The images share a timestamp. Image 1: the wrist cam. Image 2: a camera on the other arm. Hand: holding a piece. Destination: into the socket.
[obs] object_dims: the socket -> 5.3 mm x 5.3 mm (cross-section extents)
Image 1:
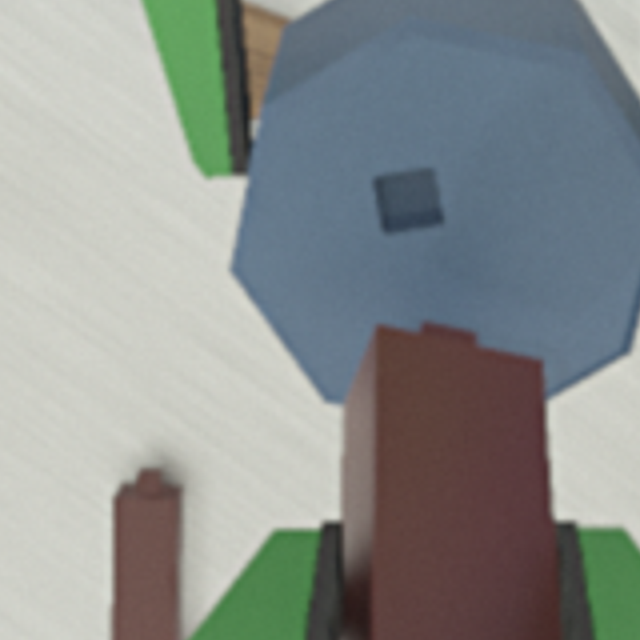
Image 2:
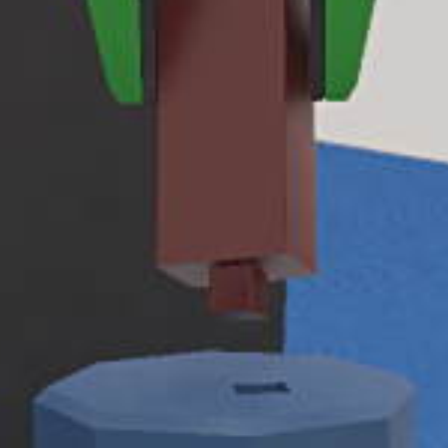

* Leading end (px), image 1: (441, 345)
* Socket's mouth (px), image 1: (408, 201)
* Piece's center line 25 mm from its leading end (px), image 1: (446, 573)
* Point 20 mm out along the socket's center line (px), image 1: (404, 287)
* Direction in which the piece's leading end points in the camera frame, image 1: [-0.02, -0.67, 0.74]
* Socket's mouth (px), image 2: (260, 387)
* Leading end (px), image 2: (238, 316)
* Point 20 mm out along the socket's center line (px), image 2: (258, 183)
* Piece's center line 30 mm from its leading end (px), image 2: (237, 43)
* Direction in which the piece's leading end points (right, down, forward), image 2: [0.00, 0.99, -0.17]
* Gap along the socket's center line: 5.5 mm
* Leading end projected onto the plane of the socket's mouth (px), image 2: (238, 367)
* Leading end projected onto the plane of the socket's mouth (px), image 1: (441, 320)
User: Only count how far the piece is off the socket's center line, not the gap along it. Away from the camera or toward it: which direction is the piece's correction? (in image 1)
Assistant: Toward the camera.
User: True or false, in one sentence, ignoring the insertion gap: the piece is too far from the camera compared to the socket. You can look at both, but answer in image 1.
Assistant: True, it is too far from the camera.
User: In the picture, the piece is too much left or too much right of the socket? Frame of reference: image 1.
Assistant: Too much right
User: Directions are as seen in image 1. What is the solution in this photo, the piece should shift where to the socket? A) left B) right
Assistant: A
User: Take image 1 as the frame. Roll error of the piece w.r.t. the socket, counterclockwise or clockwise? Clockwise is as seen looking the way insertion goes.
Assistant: Clockwise
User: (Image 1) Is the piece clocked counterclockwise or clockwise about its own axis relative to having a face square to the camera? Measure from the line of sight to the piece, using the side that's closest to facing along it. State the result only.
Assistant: Clockwise
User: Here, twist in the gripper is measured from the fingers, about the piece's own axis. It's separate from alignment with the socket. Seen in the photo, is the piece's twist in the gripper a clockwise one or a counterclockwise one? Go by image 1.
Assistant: It's a clockwise twist.
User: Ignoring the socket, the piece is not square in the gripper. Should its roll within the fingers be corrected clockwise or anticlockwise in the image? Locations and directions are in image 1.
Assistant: Anticlockwise
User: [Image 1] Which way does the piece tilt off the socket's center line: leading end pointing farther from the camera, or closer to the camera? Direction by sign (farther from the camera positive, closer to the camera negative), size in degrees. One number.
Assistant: -21
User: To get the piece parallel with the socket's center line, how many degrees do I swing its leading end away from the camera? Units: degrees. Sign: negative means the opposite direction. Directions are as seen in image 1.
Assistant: 21
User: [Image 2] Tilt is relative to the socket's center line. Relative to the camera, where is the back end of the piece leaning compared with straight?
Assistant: Away from the camera
